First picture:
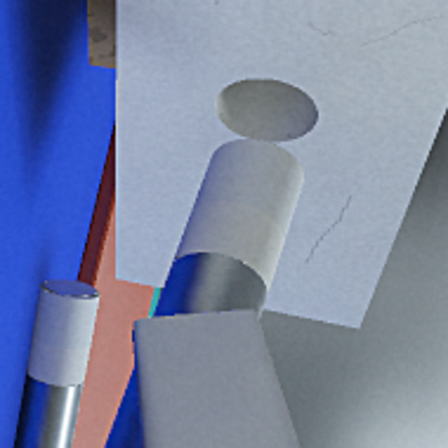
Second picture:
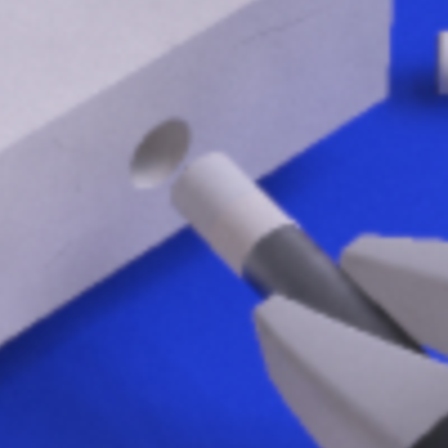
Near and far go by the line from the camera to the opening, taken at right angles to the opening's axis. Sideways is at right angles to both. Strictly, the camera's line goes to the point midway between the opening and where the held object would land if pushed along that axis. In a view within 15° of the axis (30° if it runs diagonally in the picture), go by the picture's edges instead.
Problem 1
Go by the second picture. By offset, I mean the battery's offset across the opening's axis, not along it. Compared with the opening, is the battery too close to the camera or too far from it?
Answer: Too close
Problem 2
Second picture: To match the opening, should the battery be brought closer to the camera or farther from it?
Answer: Farther
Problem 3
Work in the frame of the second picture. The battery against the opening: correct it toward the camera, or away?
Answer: away
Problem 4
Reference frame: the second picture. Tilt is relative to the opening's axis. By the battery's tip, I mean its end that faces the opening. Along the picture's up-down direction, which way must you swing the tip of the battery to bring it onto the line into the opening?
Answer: Downward
